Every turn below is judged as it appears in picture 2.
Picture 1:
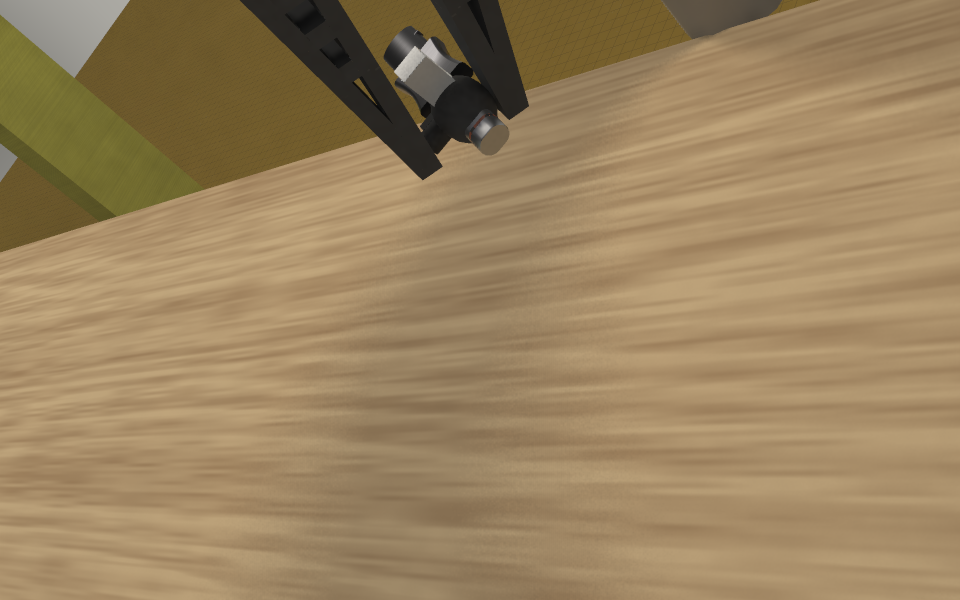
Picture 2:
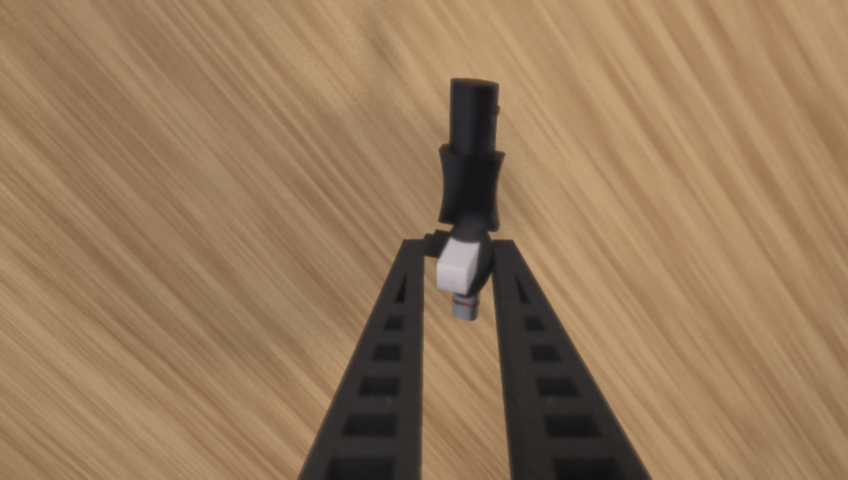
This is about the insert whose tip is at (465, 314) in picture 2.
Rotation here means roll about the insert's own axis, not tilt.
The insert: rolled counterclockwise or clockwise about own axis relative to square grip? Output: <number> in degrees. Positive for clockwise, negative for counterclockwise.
17.6
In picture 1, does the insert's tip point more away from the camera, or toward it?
Toward
